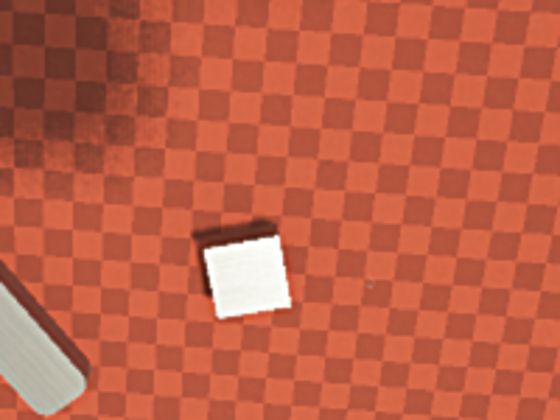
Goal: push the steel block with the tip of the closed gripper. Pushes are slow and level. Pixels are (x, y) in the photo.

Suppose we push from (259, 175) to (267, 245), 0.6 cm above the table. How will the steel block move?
It slides, and turns clockwise by about 15° (seen from above).
